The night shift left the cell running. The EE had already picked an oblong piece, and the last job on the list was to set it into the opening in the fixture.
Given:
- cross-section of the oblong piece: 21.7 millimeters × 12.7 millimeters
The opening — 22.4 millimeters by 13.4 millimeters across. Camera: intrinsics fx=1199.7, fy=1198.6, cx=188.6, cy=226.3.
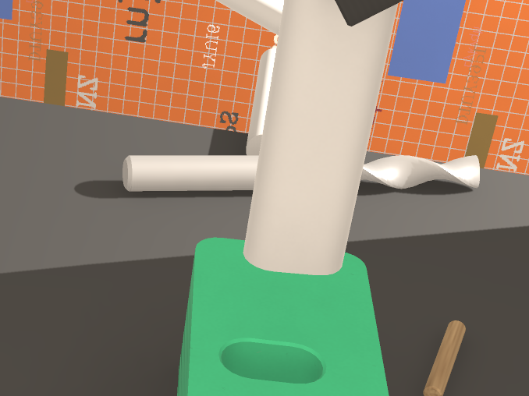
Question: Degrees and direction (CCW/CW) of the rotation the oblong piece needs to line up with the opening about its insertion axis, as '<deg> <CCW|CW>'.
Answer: 3 CW
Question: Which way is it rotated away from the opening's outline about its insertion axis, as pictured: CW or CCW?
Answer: CCW
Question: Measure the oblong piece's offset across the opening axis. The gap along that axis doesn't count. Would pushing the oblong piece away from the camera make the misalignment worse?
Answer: Yes
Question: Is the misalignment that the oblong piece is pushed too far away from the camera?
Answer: Yes
